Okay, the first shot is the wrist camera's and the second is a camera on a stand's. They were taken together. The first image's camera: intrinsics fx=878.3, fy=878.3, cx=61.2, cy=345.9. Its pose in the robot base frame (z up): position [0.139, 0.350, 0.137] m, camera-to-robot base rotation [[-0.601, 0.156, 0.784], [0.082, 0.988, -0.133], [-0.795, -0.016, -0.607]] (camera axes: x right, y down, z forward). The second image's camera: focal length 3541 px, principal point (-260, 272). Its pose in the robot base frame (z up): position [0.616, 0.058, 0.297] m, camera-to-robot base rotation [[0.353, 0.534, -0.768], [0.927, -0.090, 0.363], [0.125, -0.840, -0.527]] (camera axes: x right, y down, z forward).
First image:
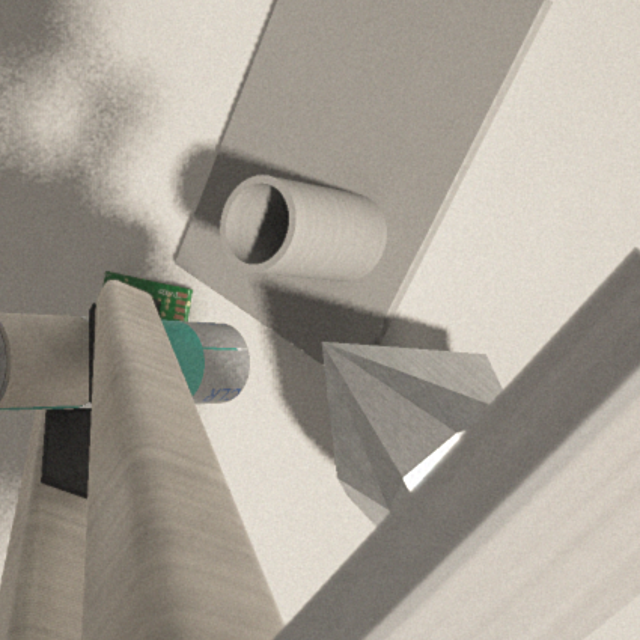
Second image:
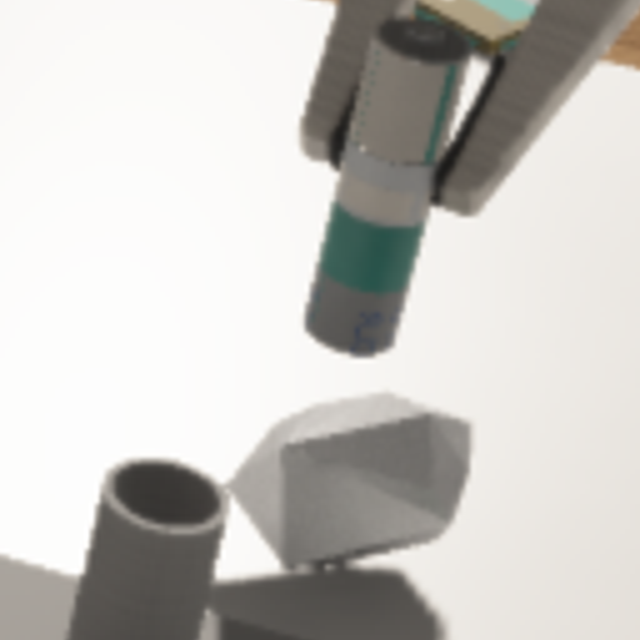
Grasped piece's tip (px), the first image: (220, 363)
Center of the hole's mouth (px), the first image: (256, 224)
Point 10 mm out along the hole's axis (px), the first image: (222, 218)
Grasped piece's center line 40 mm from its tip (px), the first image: (37, 361)
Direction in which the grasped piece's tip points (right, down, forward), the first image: [0.79, 0.02, 0.61]
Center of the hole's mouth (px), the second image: (166, 493)
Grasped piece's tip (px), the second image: (348, 332)
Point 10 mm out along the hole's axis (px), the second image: (178, 438)
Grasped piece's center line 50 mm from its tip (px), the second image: (423, 38)
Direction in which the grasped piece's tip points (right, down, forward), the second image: [-0.12, 0.84, 0.53]
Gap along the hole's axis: 21 mm
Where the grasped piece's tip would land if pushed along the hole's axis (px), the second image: (318, 449)
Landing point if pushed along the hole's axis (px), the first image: (296, 363)
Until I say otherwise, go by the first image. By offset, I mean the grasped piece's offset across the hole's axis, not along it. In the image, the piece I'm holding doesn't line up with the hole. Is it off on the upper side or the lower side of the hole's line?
lower
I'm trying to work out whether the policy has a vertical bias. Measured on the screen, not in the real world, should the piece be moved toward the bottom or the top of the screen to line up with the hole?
Top
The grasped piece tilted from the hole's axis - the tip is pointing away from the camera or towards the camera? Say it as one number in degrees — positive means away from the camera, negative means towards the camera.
0
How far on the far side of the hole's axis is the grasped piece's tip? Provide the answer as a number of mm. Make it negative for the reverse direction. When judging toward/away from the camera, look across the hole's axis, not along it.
-13
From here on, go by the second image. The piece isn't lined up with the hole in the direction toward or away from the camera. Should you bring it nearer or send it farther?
Nearer
